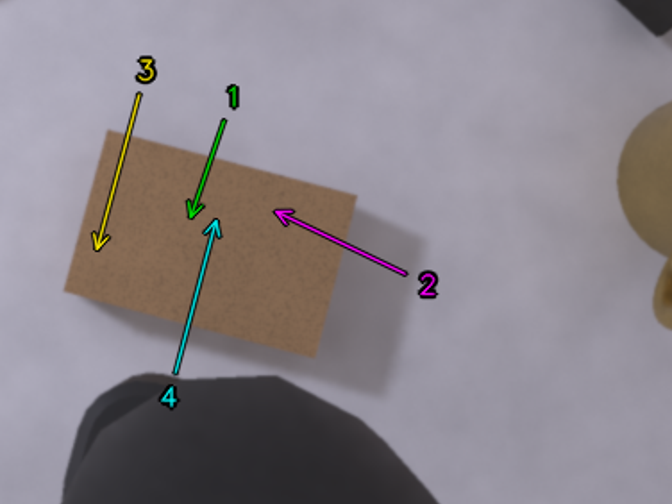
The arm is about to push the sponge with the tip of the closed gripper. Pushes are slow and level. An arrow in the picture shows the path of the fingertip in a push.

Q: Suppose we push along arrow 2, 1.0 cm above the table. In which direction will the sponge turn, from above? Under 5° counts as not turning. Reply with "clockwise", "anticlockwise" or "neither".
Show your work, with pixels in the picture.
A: The push goes from (405, 273) to (276, 211).
In the picture, it goes mostly left.
The center of mass is at (211, 246).
The push's line passes above the center of mass.
Pushing left, above the center of mass, turns it counterclockwise.
Answer: anticlockwise
